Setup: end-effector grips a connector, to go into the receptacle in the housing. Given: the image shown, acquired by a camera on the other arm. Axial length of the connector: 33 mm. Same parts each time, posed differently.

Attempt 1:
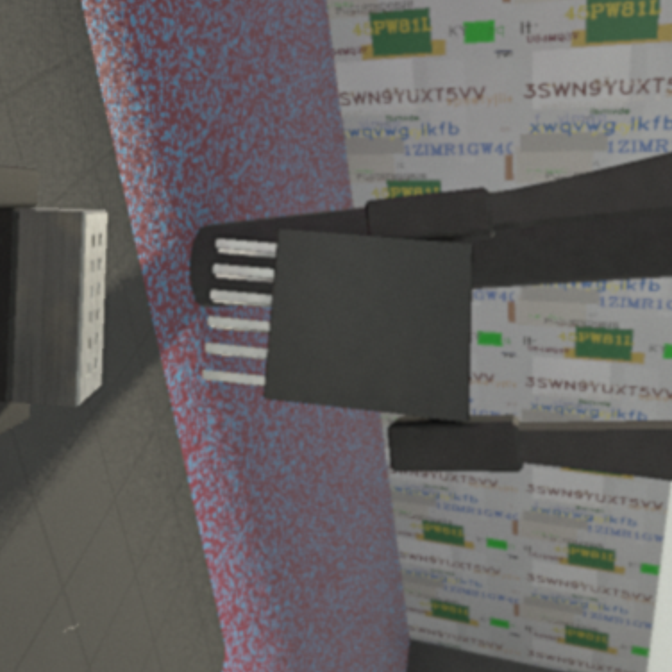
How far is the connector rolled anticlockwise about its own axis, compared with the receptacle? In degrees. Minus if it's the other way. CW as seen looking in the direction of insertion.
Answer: -14
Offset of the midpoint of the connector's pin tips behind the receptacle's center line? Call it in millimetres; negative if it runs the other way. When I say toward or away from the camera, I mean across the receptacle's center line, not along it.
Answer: +0.1
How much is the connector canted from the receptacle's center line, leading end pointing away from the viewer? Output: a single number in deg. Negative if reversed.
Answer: 0
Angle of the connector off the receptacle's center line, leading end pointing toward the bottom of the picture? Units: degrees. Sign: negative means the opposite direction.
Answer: -2
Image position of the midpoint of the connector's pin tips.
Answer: (211, 309)

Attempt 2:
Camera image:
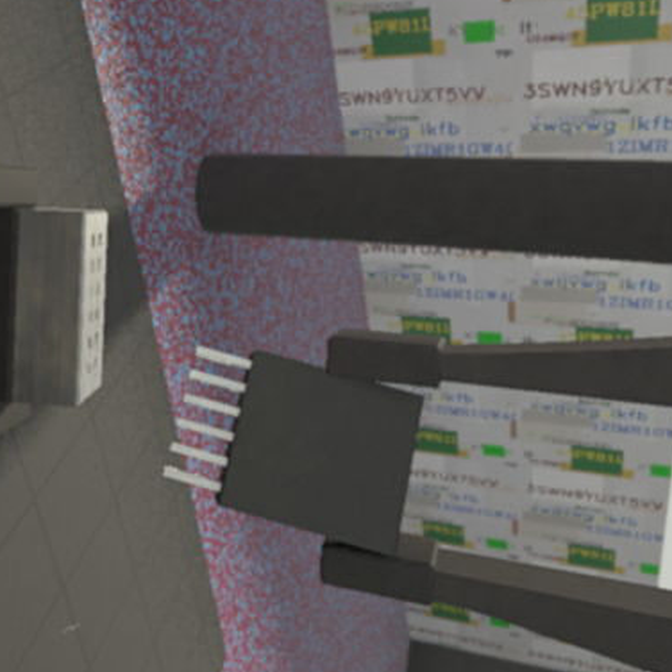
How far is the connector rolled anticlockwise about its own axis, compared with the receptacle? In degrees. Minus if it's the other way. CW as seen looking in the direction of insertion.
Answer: -17
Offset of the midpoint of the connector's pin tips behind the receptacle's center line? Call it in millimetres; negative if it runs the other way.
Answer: +10.9
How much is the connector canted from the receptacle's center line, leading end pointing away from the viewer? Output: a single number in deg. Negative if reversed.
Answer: -9
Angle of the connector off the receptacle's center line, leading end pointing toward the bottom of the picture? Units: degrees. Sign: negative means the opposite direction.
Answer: -12
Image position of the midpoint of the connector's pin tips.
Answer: (180, 409)

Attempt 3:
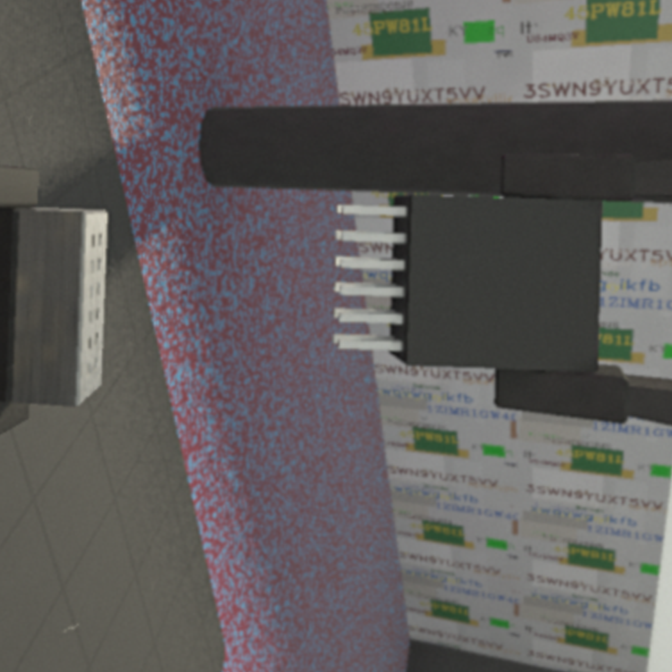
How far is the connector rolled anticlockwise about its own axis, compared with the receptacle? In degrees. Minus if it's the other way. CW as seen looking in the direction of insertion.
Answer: 0
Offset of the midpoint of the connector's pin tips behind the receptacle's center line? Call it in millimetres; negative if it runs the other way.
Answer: -0.9
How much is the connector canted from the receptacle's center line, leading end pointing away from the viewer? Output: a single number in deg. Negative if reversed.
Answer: -9
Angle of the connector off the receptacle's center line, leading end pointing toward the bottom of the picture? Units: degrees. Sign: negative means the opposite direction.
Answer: +1
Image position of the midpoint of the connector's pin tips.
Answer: (337, 275)

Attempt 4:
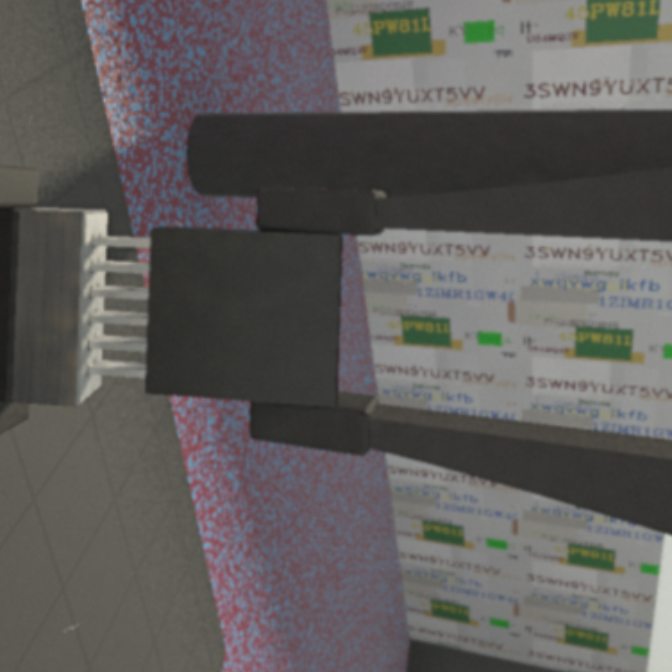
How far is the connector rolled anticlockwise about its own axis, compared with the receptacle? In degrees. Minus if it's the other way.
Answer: 0
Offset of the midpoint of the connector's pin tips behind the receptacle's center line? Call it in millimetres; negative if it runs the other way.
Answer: 0.0
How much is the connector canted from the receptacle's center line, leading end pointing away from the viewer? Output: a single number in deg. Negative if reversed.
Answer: 0
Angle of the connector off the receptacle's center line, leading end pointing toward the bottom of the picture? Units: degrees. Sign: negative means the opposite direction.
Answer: 0
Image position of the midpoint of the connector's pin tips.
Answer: (95, 303)

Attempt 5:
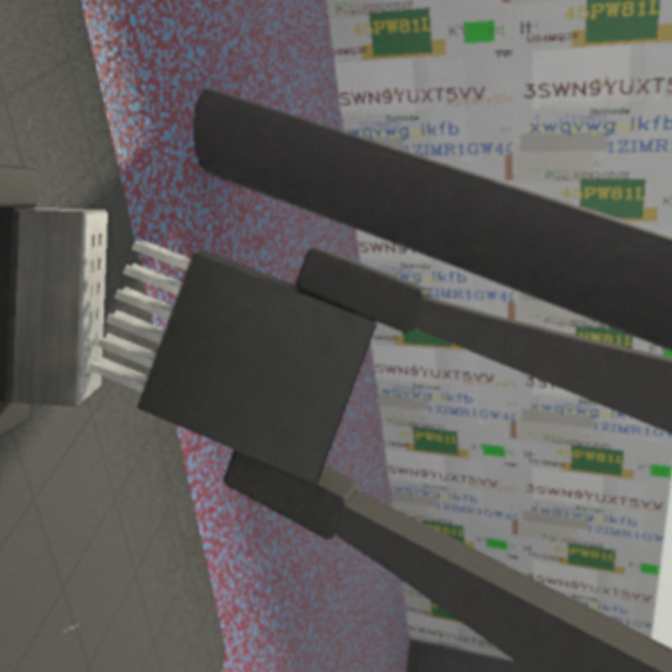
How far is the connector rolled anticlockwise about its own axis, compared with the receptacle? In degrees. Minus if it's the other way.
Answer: 0
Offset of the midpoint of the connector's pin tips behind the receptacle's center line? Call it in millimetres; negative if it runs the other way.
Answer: -0.1
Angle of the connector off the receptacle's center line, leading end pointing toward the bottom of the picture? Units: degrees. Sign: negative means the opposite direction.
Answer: -18
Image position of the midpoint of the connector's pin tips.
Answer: (115, 304)

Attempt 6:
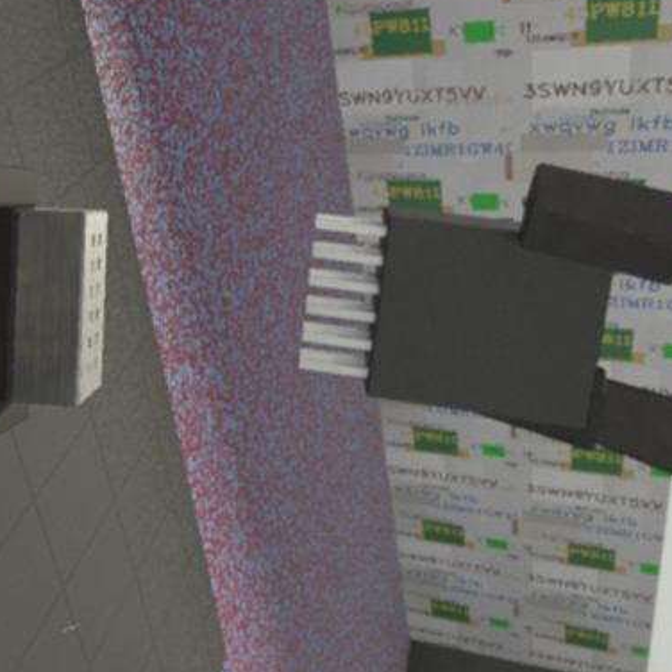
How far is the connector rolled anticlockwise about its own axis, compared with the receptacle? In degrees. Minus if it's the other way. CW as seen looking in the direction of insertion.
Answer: +8
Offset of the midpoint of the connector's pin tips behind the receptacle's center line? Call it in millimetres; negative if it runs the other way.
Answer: -8.6
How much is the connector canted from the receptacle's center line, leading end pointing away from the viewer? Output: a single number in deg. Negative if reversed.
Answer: -1
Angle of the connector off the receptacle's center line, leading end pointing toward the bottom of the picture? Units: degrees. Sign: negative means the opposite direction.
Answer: -5
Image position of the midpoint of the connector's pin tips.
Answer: (308, 289)

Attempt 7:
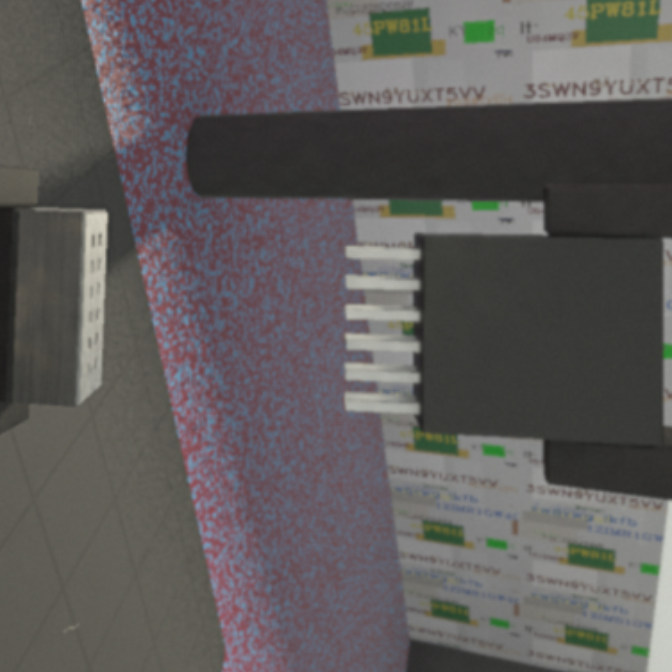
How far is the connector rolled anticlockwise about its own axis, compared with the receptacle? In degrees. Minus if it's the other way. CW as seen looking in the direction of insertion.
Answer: 0
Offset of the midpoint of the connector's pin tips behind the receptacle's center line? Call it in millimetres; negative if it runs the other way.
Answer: -12.0
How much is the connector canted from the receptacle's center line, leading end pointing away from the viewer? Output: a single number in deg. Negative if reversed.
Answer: +1
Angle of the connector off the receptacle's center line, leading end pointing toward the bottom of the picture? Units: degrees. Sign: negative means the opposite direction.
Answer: +1
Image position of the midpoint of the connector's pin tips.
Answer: (345, 326)

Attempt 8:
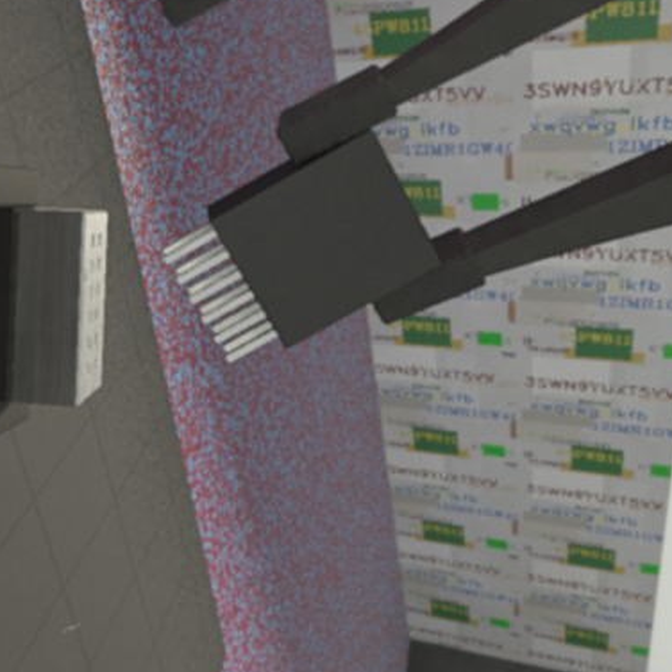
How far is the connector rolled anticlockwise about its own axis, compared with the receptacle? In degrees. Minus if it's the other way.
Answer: +18
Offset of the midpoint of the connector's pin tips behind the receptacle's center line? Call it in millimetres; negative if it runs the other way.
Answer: +6.3
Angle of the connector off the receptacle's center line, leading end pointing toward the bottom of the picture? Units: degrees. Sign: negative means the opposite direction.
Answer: +32
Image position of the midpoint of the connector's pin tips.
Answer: (196, 305)
